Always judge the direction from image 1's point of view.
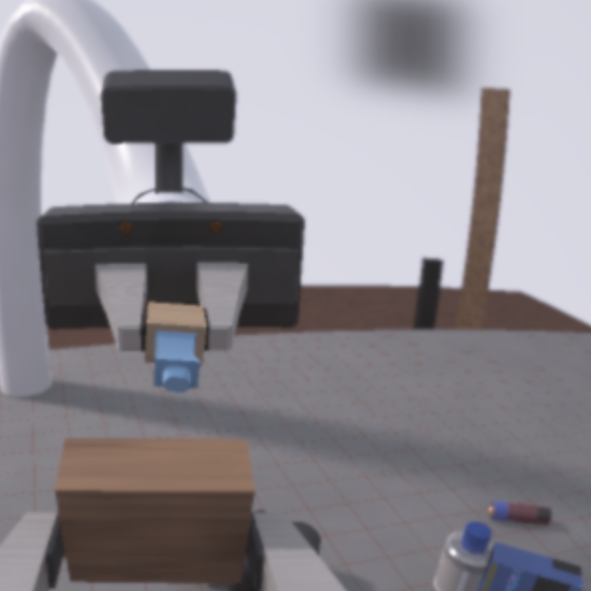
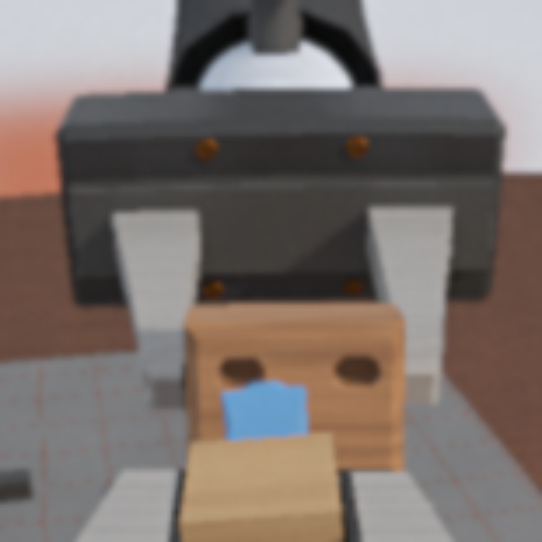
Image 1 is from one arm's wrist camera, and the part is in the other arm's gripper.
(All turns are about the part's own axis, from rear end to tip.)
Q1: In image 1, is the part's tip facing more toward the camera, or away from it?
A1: toward
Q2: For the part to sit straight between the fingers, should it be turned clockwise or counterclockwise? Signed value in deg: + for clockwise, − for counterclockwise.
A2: -5
